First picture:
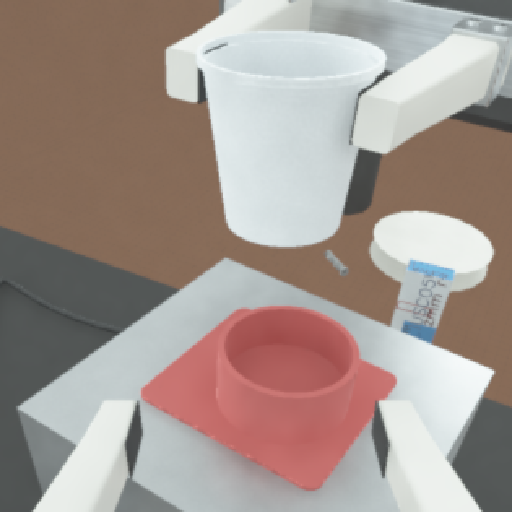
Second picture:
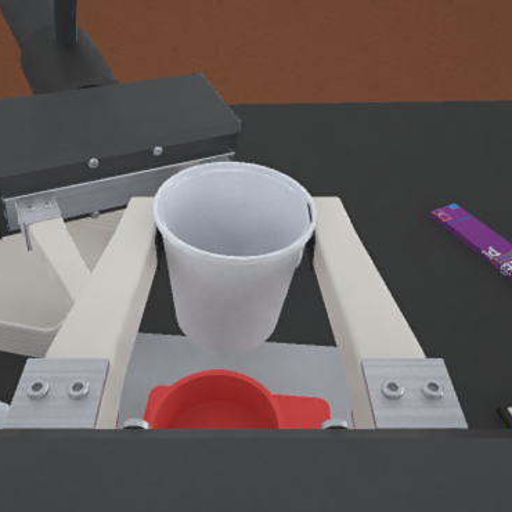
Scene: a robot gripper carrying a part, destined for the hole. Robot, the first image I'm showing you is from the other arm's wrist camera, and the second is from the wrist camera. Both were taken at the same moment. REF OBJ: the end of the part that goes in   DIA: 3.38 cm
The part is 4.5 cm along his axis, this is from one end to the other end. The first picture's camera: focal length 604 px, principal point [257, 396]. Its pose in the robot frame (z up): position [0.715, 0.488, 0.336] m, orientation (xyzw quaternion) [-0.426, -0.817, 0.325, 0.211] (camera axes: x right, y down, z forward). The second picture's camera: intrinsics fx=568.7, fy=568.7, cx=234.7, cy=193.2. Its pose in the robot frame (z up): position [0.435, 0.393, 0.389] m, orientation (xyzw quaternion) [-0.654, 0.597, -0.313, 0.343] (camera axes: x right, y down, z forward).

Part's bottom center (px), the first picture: [282, 219]
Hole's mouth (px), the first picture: [289, 347]
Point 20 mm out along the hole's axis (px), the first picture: [295, 303]
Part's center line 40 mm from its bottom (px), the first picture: [289, 72]
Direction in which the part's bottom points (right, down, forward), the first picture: [-0.01, 0.74, 0.68]
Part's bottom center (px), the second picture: [226, 312]
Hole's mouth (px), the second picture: [215, 426]
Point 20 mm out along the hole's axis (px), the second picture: [214, 393]
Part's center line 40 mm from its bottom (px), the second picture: [234, 217]
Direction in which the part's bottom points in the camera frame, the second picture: [-0.06, 0.82, 0.57]
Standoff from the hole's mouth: 53.6 mm
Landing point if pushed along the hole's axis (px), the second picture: [228, 408]
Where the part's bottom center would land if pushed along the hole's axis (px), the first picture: [268, 354]
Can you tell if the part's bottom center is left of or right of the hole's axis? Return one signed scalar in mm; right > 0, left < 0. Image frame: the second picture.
4.9
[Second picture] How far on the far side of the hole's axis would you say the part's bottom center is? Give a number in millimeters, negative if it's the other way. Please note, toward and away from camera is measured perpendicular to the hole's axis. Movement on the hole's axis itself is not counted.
7.5
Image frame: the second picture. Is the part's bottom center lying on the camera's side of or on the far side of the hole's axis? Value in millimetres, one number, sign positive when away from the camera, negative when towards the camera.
7.5
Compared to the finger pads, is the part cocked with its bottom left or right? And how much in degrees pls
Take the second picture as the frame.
Left, 4°
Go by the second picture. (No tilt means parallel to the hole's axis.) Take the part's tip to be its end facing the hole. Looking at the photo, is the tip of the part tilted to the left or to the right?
To the left.
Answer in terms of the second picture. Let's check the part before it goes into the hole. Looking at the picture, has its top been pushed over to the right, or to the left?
Right
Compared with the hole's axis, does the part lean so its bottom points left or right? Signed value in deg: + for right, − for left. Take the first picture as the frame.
3
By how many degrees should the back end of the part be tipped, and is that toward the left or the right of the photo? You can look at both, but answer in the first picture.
3°, toward the right.
